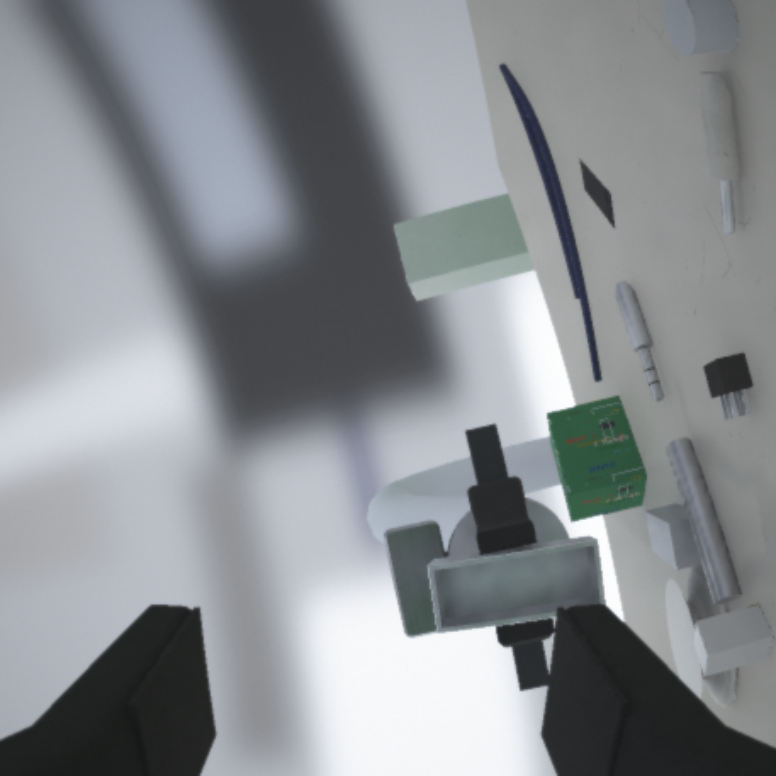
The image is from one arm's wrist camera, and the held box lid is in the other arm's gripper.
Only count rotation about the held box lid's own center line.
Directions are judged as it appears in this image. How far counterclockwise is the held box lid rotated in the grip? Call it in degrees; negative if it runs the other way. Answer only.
-4

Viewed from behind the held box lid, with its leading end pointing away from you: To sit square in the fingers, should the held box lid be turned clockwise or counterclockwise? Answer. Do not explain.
Clockwise
